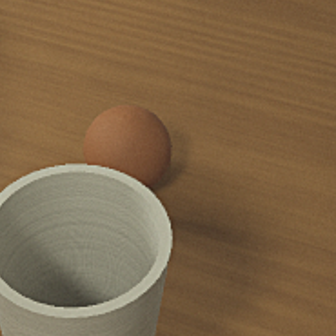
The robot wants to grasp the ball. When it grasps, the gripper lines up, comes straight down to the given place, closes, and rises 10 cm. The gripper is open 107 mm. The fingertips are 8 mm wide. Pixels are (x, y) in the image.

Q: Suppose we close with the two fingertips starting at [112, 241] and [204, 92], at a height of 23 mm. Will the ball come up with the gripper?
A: No.
